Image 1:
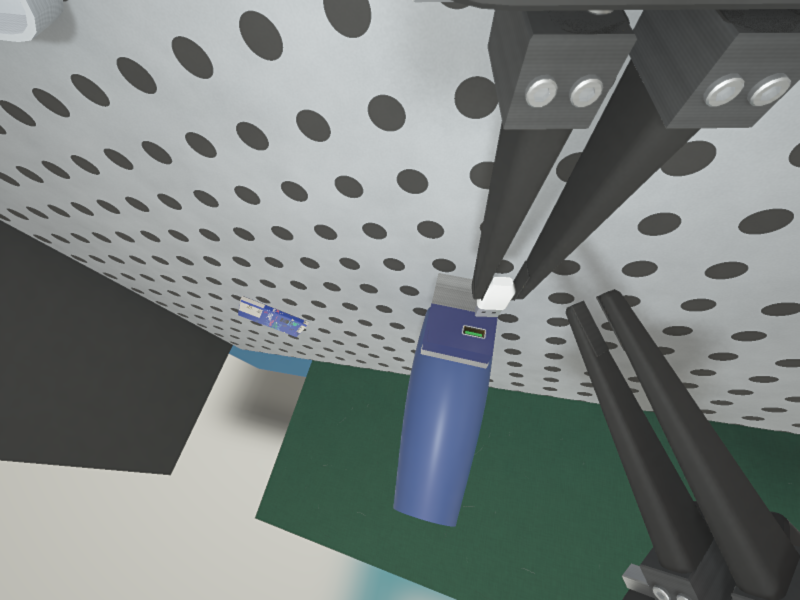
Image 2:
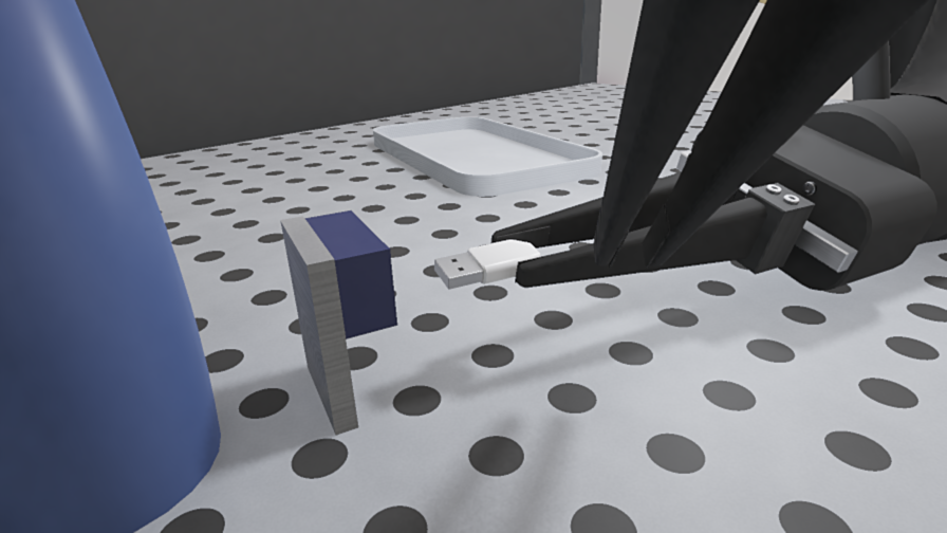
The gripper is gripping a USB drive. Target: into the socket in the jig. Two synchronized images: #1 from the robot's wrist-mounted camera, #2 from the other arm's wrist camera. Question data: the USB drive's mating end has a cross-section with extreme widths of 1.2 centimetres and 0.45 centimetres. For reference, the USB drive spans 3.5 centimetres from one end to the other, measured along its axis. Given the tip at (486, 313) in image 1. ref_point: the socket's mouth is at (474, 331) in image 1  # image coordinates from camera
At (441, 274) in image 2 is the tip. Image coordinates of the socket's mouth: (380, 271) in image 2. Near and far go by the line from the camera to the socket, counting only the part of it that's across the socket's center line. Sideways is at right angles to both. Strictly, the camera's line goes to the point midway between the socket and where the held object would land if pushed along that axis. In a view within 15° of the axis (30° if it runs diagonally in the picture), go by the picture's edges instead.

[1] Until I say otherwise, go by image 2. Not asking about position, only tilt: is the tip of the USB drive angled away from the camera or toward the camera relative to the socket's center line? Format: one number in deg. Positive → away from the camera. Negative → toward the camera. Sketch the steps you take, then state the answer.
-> Tip at (441, 274)
30 mm back along its center line: (522, 256)
If it were straight, that would be at (521, 255)
The difference has a component of 1.1 px toward the camera
At about 1.43 px/mm, that's 1.1 / 1.43 = 0.8 mm
Its tail end leans asin(0.8 / 30) = 2° that way, so its tip points away from the camera
Final answer: 2

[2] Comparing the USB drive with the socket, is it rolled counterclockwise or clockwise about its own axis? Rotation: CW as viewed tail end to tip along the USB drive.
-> Counterclockwise
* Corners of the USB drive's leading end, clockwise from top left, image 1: (474, 308), (497, 309), (497, 317), (475, 316)
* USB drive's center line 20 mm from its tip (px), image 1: (495, 296)
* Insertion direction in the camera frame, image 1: [0.03, 0.45, 0.89]
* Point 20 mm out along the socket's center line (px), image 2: (440, 258)
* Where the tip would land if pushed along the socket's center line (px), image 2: (385, 287)
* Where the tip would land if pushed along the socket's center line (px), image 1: (479, 326)
